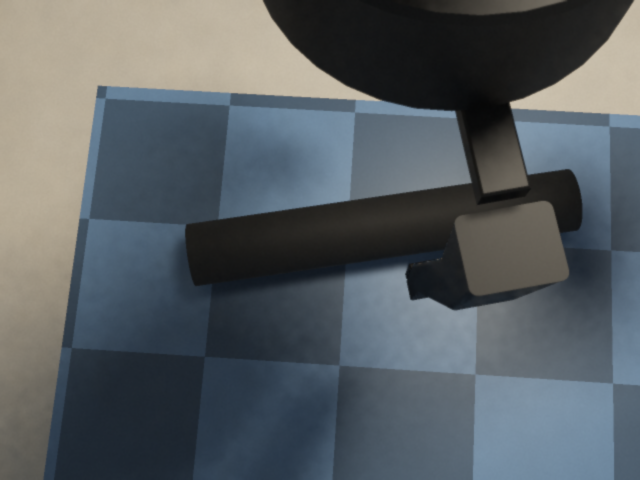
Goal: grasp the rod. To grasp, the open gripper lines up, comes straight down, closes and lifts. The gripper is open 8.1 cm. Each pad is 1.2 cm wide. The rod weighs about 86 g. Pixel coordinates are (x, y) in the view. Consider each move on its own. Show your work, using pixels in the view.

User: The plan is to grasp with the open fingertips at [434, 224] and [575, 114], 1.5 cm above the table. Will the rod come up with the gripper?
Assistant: Way in: a finger hits the rod at [432, 212].
Answer: No

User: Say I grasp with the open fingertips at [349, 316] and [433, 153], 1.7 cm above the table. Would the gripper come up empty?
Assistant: Way in: clear.
The fingers overlap it by 1.0 cm from their tips.
They meet a corner or a slope.
That's too steep for friction to hold.
Answer: Yes

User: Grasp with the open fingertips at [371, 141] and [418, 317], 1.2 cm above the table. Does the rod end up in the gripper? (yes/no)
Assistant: Way in: clear.
The fingers overlap it by 1.5 cm from their tips.
Width at the pads: 2.7 cm
Once gripped, the pads press on it about 5° from head-on.
Weight: about 86 g
Center of mass: [382, 227], 0.5 cm horizontally from the middle of where it's gripped
The pads can hold that.
Answer: yes
